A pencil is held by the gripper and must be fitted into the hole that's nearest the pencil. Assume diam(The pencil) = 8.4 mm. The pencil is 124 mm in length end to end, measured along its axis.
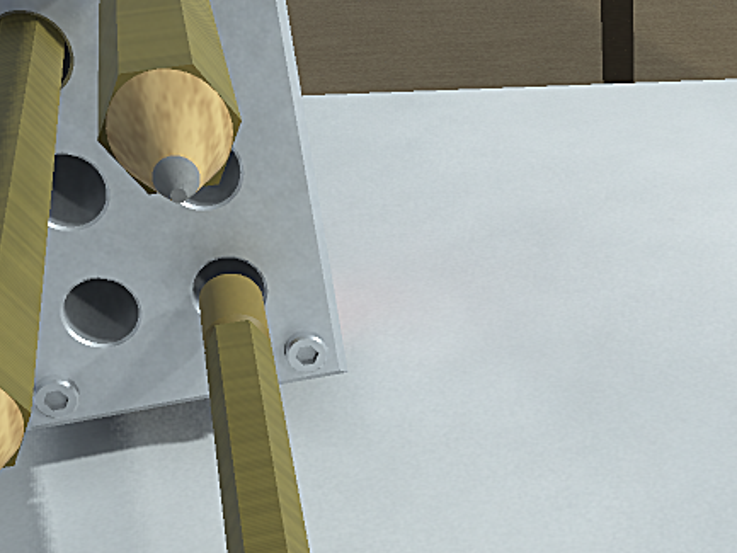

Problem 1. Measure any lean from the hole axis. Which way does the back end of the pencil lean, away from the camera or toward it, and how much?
Away from the camera, 5 degrees.
